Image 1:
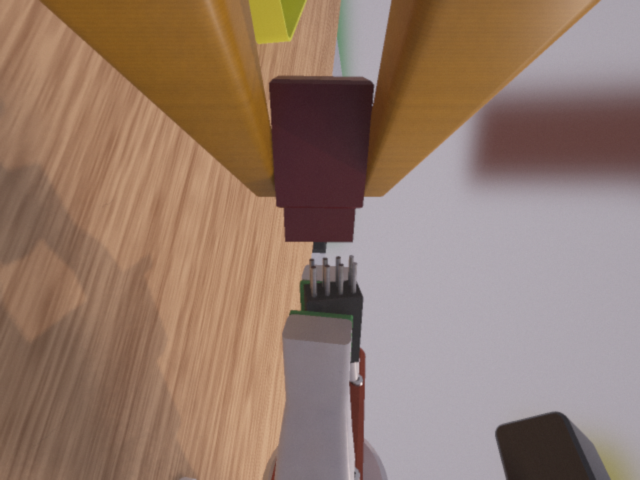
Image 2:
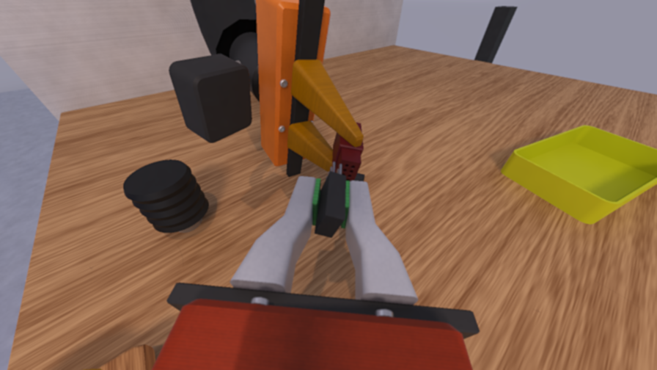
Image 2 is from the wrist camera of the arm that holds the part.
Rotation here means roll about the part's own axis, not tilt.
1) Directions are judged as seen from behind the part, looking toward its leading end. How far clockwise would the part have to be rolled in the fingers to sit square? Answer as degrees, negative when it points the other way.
-17
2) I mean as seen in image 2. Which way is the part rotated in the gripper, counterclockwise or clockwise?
clockwise
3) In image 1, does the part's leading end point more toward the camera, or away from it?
toward
